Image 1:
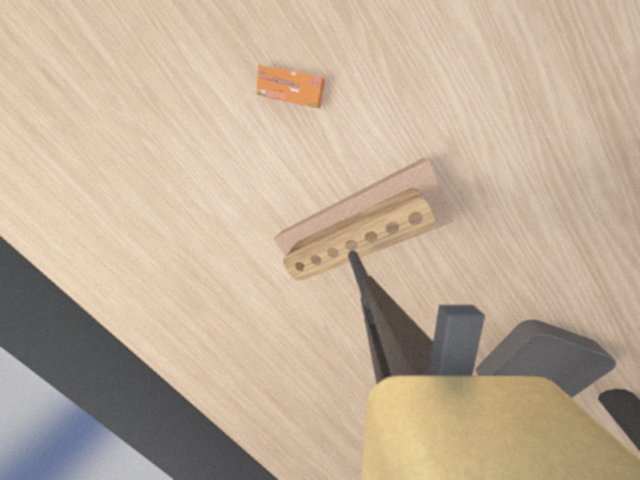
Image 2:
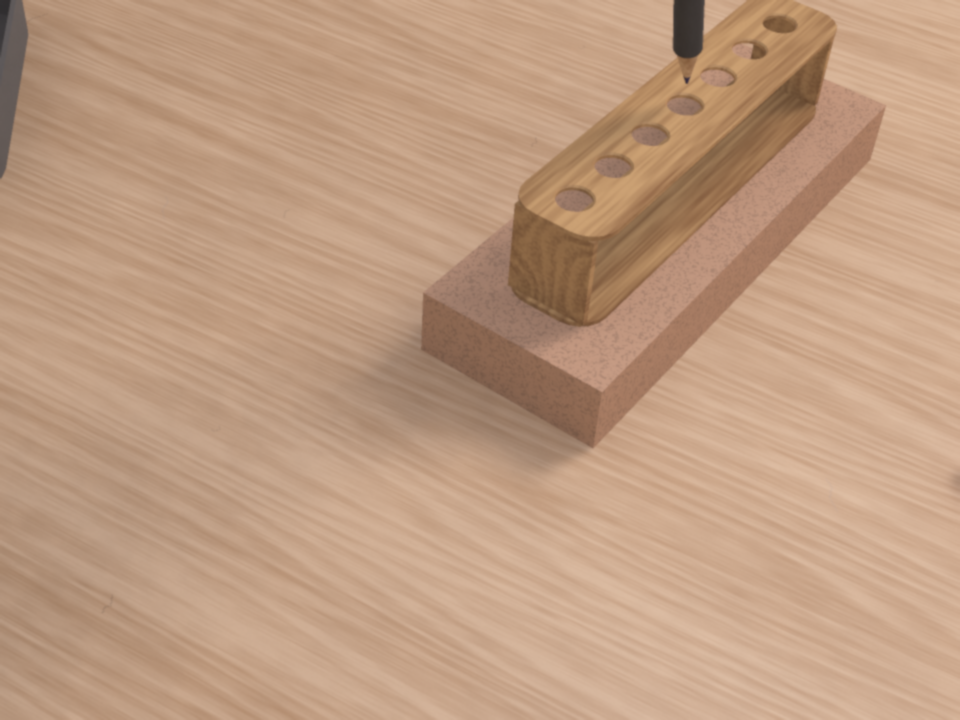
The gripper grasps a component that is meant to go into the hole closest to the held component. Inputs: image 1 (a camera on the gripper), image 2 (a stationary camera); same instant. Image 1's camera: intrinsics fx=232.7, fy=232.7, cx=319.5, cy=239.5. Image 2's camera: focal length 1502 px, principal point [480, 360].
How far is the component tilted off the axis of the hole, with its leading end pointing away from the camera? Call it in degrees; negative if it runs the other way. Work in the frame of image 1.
12
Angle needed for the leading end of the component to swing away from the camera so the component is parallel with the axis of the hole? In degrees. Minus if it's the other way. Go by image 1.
-12
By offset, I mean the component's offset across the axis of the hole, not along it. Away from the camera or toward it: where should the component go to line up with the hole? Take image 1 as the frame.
Toward it
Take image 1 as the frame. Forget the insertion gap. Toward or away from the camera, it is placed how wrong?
Too far away from the camera
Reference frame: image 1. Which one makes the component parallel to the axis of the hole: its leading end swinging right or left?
right
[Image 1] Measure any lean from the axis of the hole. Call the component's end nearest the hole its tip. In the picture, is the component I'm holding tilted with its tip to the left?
Yes
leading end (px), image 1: [350, 249]
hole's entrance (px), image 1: [351, 245]
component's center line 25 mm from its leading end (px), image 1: [353, 256]
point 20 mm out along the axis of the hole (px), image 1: [349, 252]
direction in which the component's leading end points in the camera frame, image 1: [0.00, -0.27, 0.96]
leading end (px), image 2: [686, 83]
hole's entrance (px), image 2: [684, 103]
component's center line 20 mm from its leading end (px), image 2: [687, 49]
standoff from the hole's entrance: 9.5 mm
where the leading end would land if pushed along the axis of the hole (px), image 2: [683, 102]
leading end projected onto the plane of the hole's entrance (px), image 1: [351, 246]
